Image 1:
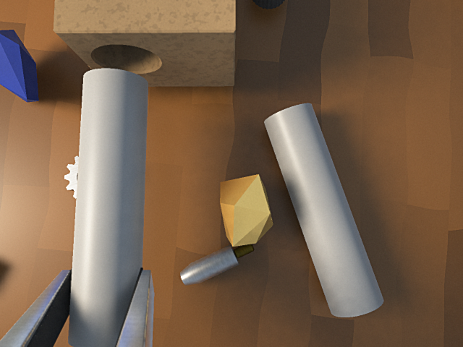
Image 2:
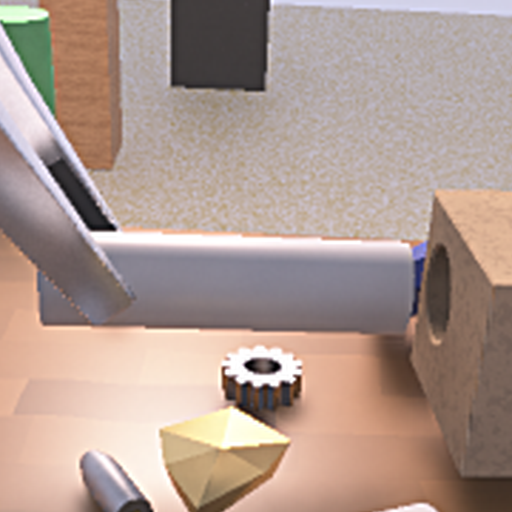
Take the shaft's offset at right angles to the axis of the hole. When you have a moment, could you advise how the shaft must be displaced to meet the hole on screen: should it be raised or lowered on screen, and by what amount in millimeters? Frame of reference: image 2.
Lowered, 1 mm
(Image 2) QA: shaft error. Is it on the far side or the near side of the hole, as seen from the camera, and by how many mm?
Far side, 4 mm
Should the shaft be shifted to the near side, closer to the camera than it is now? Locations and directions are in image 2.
Yes
